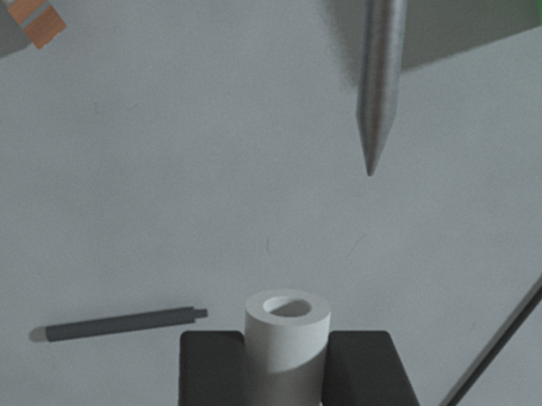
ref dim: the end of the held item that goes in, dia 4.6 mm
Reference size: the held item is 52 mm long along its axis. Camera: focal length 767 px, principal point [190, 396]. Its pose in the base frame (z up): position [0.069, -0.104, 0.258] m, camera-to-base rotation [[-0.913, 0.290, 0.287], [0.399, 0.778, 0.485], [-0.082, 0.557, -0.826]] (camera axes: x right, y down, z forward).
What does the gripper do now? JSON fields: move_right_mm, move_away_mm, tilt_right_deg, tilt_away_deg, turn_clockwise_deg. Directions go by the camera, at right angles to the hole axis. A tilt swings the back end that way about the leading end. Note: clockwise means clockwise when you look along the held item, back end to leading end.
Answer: {"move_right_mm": -9.1, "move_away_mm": 8.4, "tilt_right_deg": 2, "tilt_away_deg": -4, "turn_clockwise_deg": 0}
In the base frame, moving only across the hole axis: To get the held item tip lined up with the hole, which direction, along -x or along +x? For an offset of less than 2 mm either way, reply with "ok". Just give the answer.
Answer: +x
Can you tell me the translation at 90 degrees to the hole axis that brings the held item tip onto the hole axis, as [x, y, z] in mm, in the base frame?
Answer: [7.6, -3.0, -9.3]
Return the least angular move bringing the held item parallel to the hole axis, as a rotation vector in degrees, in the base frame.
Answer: [-4, 2, -2]
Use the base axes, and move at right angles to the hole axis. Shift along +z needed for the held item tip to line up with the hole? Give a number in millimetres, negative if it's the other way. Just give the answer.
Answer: -9.3
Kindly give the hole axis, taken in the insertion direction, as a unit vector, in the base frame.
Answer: [0.40, 0.92, 0.03]
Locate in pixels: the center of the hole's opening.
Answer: [287, 306]
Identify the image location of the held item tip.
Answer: [370, 175]
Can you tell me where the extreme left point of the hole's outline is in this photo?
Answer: [265, 304]
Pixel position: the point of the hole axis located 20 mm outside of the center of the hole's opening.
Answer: [297, 170]
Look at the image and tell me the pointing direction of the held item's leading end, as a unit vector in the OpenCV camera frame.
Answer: [0.02, 0.88, 0.47]
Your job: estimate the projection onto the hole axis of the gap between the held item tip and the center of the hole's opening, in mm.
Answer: 22.3
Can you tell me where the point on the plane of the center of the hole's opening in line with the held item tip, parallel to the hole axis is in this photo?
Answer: [349, 338]
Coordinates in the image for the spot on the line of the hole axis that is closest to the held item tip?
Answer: [299, 153]
